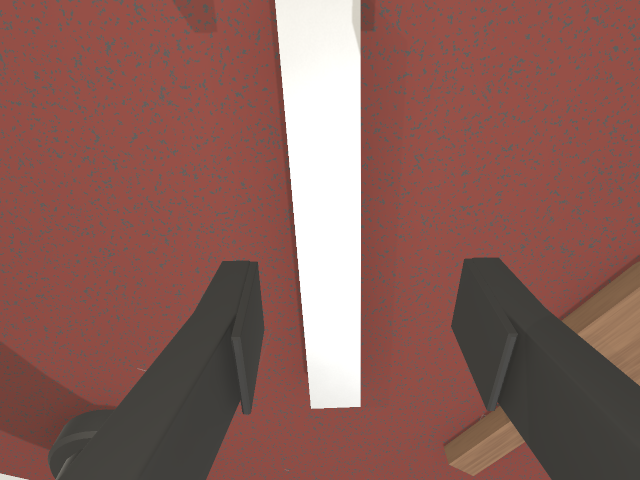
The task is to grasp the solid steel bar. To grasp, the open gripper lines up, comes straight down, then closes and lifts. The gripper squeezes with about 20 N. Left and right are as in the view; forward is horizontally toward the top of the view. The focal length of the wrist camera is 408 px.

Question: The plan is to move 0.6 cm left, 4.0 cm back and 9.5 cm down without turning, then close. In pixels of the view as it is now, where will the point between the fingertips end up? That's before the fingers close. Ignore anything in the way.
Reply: (325, 244)

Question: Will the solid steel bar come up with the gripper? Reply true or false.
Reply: true
